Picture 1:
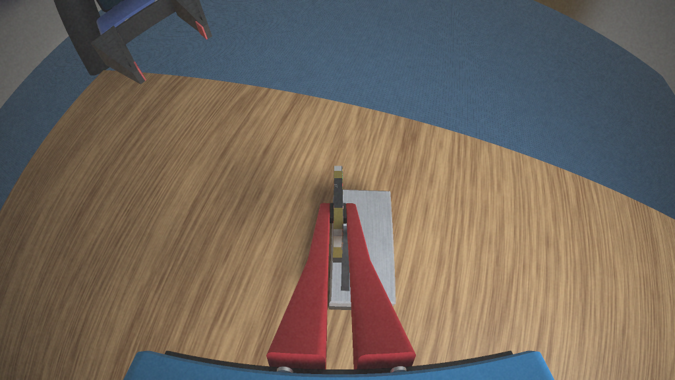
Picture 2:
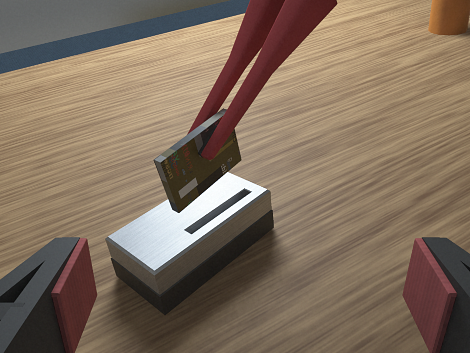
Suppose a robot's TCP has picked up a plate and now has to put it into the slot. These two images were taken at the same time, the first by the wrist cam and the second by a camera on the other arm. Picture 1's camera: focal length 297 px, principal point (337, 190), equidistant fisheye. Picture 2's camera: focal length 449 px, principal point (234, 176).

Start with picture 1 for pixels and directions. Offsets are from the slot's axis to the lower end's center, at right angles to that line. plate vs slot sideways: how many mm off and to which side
8 mm, left
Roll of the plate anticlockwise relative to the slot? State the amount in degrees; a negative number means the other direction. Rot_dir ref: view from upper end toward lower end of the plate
1
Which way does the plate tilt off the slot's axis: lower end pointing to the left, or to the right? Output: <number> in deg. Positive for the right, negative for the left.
1
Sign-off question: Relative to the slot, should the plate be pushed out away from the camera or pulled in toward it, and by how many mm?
In toward the camera, 11 mm
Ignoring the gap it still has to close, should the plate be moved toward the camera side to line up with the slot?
Yes
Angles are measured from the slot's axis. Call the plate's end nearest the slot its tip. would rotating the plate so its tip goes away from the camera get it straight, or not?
yes
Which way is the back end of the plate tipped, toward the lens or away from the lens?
Away from the lens
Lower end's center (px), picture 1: (337, 228)
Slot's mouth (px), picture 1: (345, 256)
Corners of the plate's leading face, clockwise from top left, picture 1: (333, 197), (341, 198), (341, 262), (332, 262)
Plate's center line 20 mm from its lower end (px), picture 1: (337, 212)
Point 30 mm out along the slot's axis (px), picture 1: (347, 243)
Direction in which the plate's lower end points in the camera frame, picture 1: [-0.02, 0.62, 0.78]
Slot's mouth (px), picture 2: (219, 209)
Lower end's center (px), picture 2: (208, 184)
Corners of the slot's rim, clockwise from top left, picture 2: (184, 229), (244, 188), (251, 191), (191, 233)
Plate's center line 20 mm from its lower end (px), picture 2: (200, 157)
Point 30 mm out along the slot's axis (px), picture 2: (213, 170)
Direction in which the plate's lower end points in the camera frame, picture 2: [0.19, 0.77, 0.61]
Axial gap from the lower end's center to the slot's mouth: 30 mm
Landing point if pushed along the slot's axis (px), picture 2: (214, 223)
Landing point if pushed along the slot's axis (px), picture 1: (336, 242)
